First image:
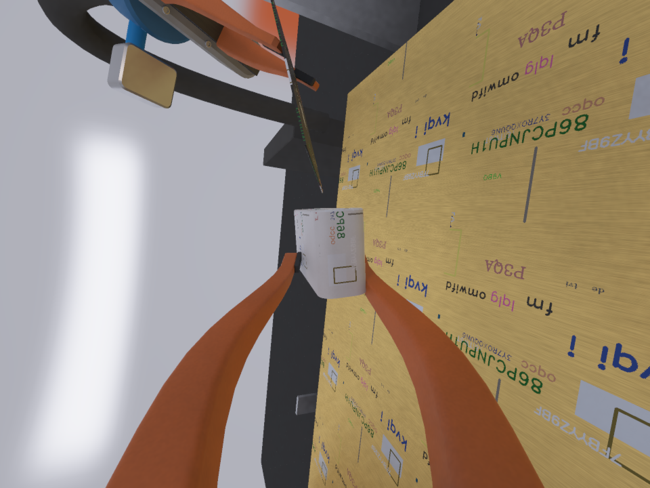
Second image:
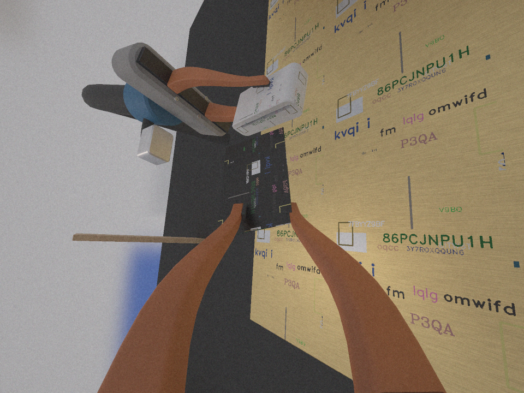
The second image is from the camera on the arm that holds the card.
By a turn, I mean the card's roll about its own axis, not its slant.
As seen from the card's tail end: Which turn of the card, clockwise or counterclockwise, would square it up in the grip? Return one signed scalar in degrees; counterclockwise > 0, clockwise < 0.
-23.2
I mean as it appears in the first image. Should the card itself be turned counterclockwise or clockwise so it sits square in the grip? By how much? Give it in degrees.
Counterclockwise, 23.2 degrees
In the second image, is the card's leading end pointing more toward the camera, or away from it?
Away
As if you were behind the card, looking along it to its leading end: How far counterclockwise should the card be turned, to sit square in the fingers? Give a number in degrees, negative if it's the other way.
-23.2
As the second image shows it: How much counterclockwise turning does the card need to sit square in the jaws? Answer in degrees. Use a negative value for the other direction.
-23.2
